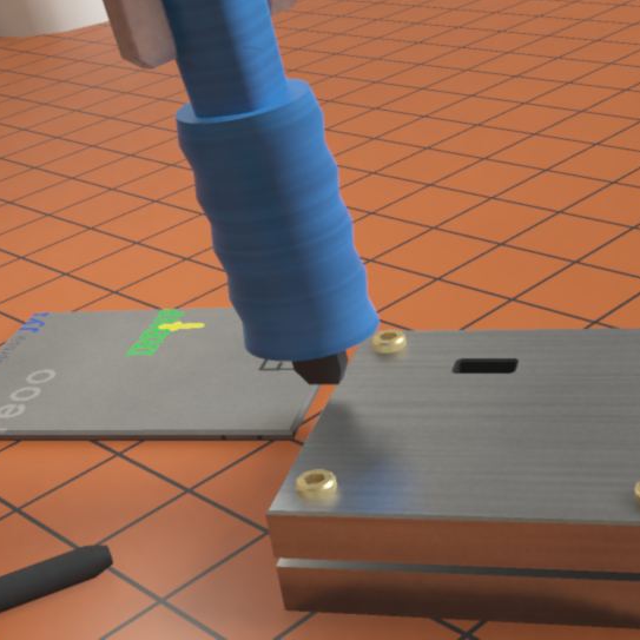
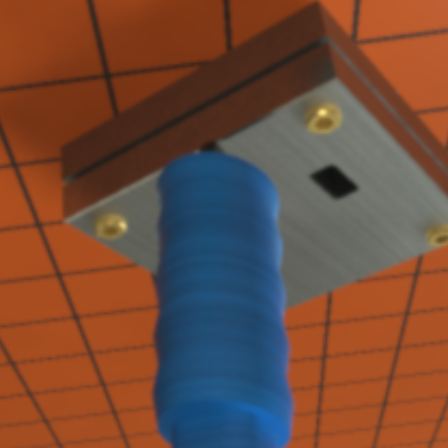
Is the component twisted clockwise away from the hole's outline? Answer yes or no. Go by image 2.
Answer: Yes

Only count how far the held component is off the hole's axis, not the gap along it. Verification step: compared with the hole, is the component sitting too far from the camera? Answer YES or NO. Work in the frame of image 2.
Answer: NO

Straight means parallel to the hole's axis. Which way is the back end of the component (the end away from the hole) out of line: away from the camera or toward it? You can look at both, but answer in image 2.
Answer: Toward it

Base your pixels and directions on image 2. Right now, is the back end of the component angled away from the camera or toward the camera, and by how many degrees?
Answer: Toward the camera, 4 degrees

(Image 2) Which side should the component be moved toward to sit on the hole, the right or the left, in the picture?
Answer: right

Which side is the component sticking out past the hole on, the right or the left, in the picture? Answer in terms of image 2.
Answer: left

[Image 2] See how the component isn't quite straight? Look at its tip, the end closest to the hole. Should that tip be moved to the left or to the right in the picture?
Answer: Left
